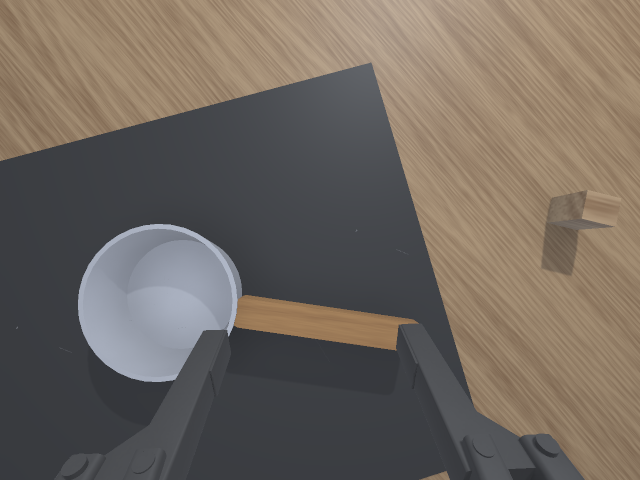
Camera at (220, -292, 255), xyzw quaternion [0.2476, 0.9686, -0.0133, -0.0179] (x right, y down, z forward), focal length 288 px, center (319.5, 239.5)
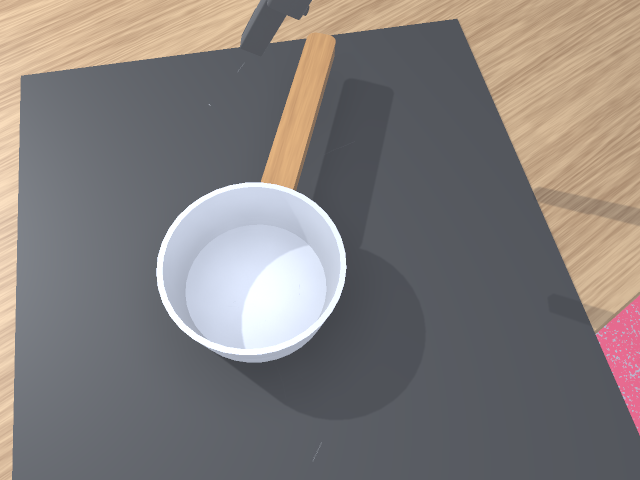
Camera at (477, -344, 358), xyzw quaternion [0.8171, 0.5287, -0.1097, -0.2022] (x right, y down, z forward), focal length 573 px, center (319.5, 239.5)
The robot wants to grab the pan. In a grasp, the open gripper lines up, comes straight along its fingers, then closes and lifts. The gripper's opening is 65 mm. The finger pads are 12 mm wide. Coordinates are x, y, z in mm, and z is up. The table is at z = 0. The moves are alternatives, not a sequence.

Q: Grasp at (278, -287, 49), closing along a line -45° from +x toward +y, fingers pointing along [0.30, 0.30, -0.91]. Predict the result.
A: The fingers miss it, and close on air.

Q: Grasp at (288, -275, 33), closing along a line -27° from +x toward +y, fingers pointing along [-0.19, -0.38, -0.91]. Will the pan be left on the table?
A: Yes.
